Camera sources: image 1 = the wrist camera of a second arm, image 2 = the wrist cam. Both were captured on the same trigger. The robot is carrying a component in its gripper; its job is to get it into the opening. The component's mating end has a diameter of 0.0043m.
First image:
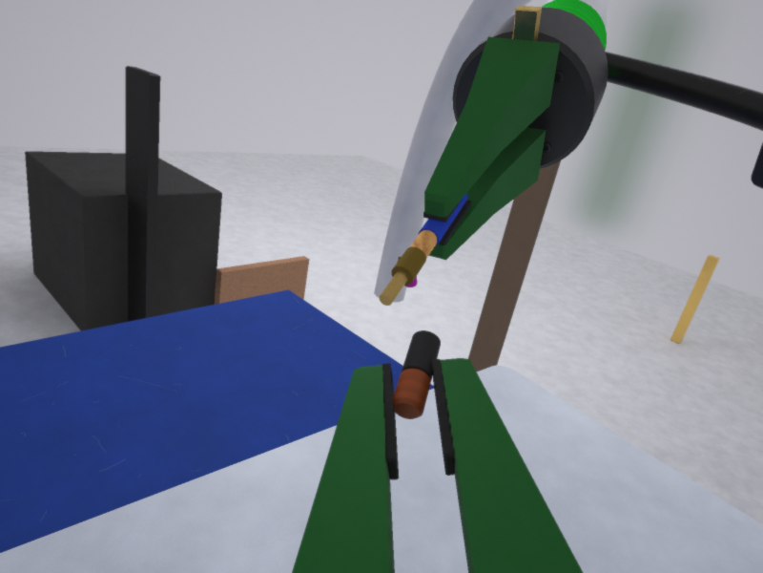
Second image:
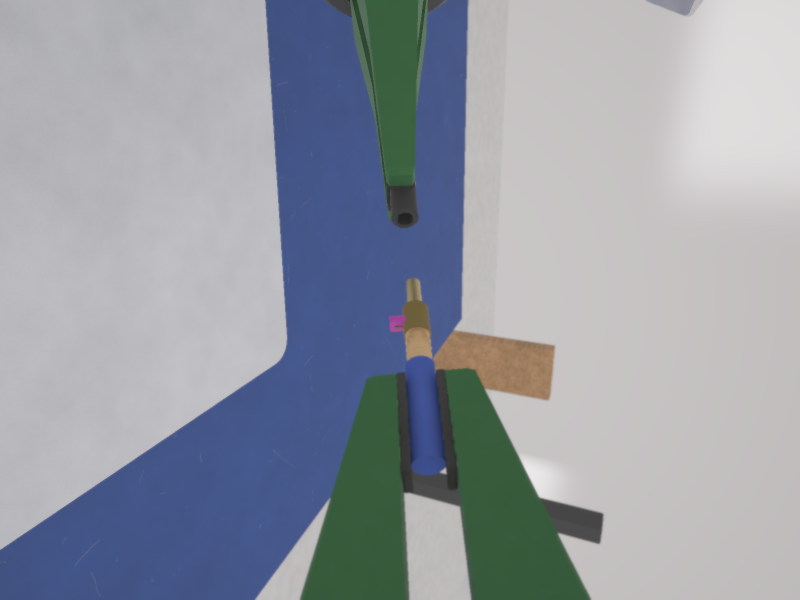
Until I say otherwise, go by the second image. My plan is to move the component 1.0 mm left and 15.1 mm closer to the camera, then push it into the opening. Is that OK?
Not yet. Swing the component's tail end 11° farther from the camera, pivoting on its leading end. Then make that move, and slide it straight in.
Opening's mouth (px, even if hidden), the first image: [426, 339]
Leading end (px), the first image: [385, 300]
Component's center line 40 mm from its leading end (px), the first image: [435, 227]
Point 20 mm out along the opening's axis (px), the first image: [440, 292]
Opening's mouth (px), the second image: [405, 219]
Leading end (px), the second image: [412, 283]
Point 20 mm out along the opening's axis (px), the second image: [408, 270]
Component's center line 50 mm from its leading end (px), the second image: [424, 417]
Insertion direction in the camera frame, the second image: [-0.04, -0.78, 0.62]
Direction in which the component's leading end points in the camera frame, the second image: [-0.04, -0.66, 0.75]
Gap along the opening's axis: 12.1 mm
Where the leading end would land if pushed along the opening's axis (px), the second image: [410, 253]
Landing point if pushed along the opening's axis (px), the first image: [373, 329]
